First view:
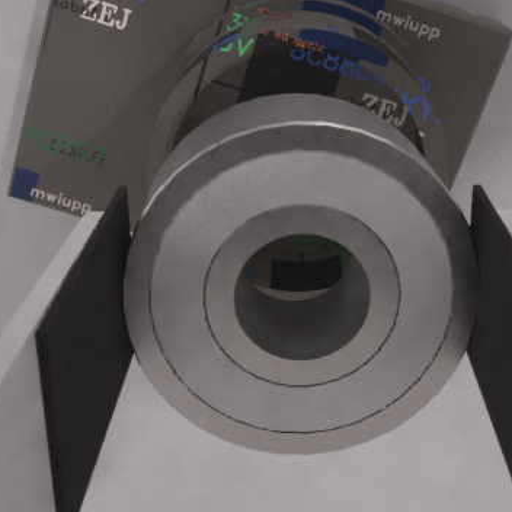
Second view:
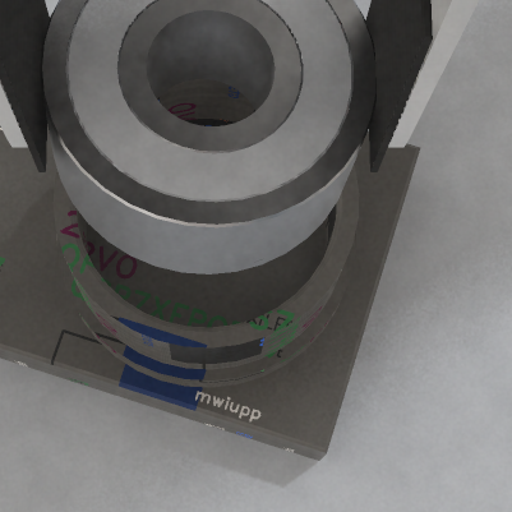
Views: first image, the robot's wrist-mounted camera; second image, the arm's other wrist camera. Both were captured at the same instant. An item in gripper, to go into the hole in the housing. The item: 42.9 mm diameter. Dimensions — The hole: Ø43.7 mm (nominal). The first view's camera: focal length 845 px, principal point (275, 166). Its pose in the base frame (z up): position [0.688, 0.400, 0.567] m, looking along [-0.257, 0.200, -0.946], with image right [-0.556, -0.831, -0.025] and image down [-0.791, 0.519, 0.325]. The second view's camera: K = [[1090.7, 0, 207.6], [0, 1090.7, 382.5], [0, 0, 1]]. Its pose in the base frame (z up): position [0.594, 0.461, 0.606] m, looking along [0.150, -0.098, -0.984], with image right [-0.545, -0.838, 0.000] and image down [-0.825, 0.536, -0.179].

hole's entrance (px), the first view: (297, 178)
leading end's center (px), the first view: (294, 246)
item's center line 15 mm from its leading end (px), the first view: (301, 290)
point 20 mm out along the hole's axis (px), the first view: (297, 224)
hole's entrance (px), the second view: (206, 198)
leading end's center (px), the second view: (203, 130)
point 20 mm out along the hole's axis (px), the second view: (206, 151)
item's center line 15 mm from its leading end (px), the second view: (209, 77)
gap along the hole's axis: 2.8 cm
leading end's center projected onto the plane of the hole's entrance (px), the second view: (204, 198)
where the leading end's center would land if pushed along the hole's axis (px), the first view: (295, 178)
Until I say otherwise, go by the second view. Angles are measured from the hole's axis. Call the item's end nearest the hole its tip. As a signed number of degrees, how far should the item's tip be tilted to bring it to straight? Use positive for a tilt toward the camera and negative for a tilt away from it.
-3°
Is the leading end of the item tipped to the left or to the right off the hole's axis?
left
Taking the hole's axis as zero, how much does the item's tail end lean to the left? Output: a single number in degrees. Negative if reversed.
-3
